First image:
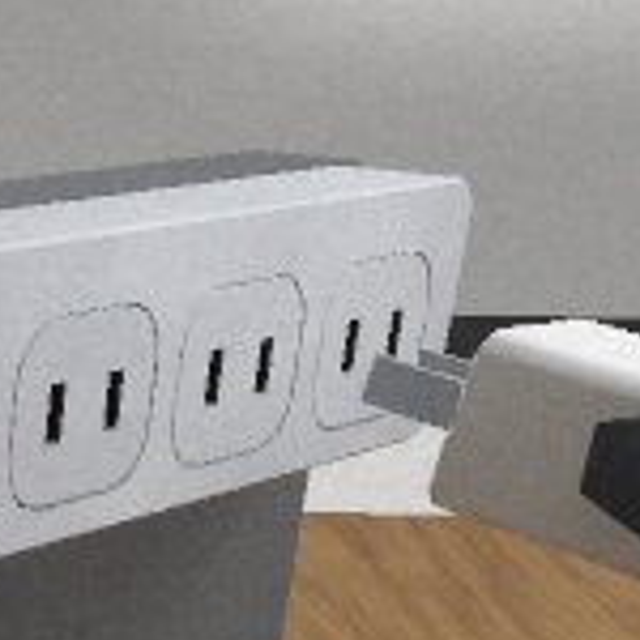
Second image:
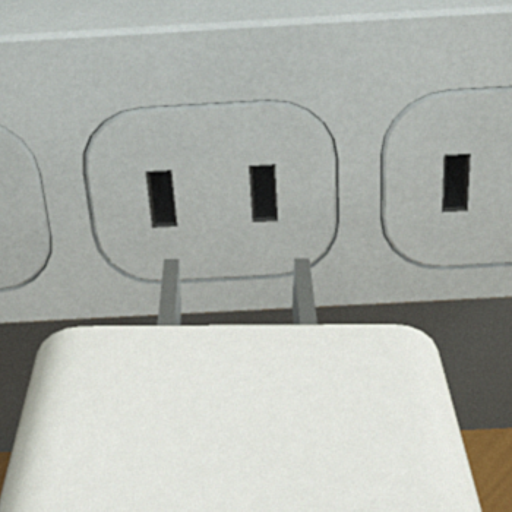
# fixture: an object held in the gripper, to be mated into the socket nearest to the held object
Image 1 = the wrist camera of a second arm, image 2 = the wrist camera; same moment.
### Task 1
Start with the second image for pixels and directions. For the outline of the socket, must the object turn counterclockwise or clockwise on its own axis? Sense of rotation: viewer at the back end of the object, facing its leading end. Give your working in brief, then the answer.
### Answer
Across its leading end, its midline runs from (165, 280) to (307, 279)
Matched to the socket, that would run from (165, 283) to (307, 276)
So it's rolled about 3° clockwise
So: Counterclockwise
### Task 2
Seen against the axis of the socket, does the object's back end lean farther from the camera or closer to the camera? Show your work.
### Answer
Leading end at (236, 280)
20 mm back along its center line: (238, 448)
If it were straight, that would be at (236, 425)
The difference has a component of 24.6 px farther from the camera
At about 9.66 px/mm, that's 24.6 / 9.66 = 2.5 mm
Its back end leans asin(2.5 / 20) = 7° that way, so its leading end points closer to the camera
So: Farther
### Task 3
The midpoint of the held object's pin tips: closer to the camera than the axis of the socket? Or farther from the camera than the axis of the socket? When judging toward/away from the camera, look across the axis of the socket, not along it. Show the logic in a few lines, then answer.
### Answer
The second image: leading end at (236, 280), socket at (212, 196)
The first image: leading end at (392, 374), socket at (239, 372)
Let g be the gap along the axis, d the offset away from the second image's camera, and s the offset to the right in the second image
s ≈ 3.0 mm
In the second image it looks 8.2 mm out along the axis: 0.48 g + 0.87 d - 0.02 s = 8.2
In the first image it looks 20.3 mm out along the axis: 0.85 g + 0.06 d + 0.52 s = 20.3
Solving: g = 22.2 mm, d = -2.8 mm
So: Closer
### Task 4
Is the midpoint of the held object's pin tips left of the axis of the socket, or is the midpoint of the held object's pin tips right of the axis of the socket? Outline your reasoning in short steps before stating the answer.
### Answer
Leading end at (236, 280), socket at (212, 196)
Gap along the axis ≈ 22.2 mm
Pushed straight in, it lands at (237, 176)
Its miss has a component of 24.0 px right
Scale that way ≈ 8.09 px/mm
Offset = 24.0 / 8.09 = 3.0 mm
So: Right
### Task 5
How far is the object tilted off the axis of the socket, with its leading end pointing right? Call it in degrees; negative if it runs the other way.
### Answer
-1
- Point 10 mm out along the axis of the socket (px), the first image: (299, 383)
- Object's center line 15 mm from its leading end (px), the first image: (490, 405)
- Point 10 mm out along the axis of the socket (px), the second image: (210, 239)
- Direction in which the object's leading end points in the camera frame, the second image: [-0.01, -0.52, 0.86]
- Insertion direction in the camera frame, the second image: [0.00, -0.40, 0.92]
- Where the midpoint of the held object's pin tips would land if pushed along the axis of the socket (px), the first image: (254, 350)
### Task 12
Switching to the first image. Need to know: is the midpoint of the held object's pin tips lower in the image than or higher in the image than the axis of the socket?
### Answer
Higher
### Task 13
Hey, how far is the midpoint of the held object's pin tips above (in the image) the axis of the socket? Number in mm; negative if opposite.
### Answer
+3.2
